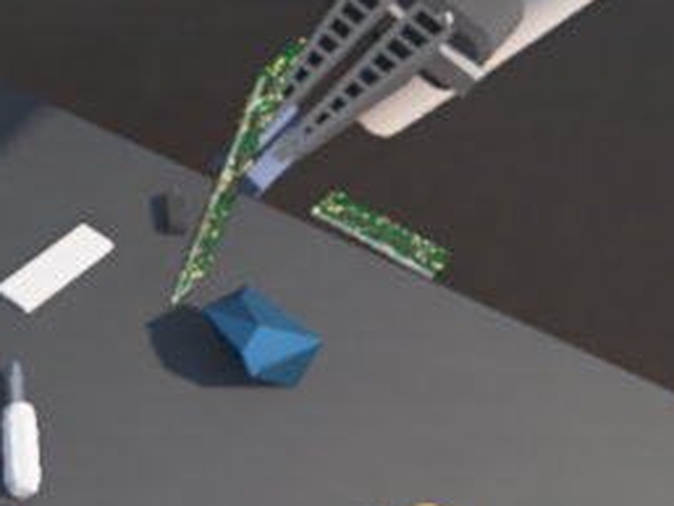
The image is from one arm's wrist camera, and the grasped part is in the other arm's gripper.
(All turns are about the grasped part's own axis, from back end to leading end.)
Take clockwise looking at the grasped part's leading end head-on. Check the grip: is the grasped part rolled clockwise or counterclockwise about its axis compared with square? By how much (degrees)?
14.4° counterclockwise
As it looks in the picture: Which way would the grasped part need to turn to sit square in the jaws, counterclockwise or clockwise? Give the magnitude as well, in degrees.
14.4° clockwise
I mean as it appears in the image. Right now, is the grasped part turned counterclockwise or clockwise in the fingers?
Counterclockwise
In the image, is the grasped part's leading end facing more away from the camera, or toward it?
Toward
